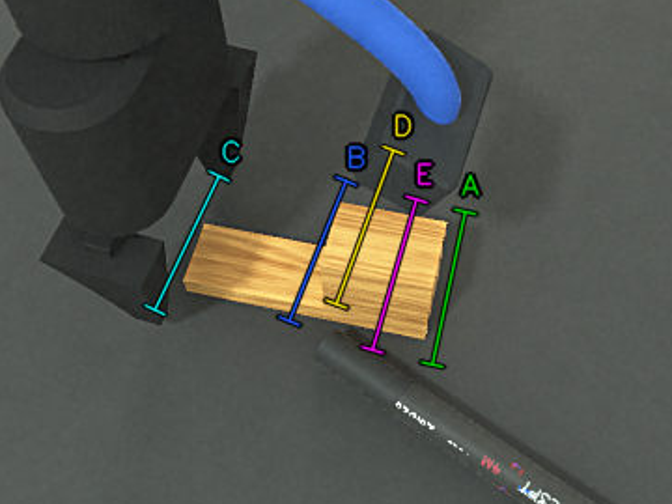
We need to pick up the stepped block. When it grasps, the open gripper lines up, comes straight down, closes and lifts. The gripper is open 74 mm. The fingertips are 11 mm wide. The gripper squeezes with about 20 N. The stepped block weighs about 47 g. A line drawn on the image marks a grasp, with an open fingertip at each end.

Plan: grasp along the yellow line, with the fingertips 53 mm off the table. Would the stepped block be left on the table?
Yes.
